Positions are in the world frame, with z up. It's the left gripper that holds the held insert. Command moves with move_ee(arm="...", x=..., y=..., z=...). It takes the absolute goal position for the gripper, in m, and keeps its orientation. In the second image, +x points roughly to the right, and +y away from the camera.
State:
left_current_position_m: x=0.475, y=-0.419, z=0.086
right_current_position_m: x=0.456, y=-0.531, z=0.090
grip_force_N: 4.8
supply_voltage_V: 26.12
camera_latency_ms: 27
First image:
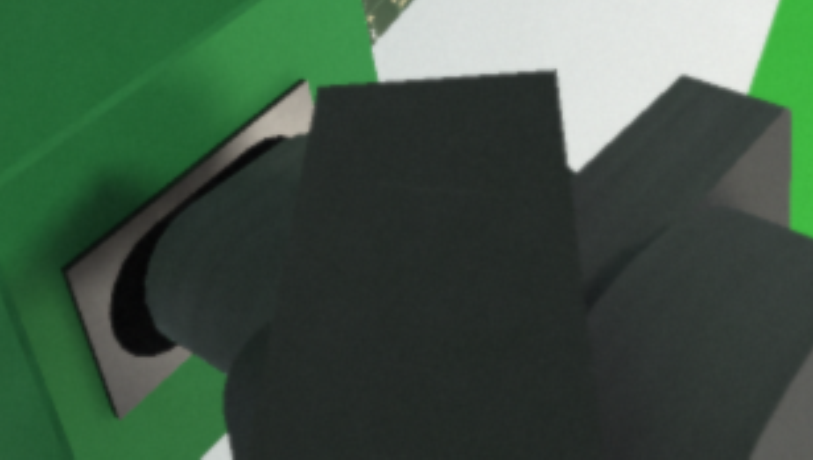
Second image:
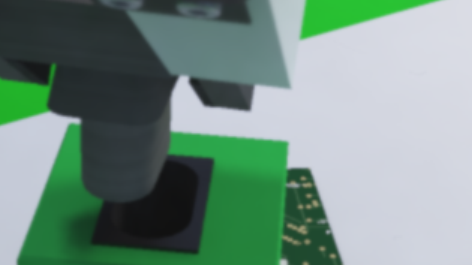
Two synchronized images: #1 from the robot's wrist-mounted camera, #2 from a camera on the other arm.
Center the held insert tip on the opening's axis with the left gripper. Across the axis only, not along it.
move_ee(arm="left", x=0.481, y=-0.420, z=0.086)
